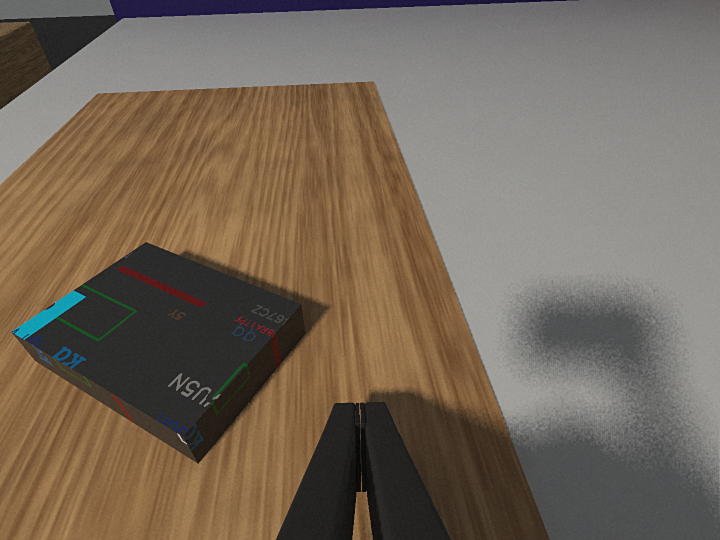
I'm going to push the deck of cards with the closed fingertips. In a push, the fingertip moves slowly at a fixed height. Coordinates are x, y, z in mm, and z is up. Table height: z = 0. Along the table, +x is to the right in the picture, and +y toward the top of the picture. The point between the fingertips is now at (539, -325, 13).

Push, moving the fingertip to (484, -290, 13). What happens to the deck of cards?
It slides along with almost no turn.

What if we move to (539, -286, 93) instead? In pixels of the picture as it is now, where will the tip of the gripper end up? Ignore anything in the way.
(357, 152)

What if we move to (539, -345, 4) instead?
(360, 510)

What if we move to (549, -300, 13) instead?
(387, 368)

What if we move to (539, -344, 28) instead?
(359, 471)
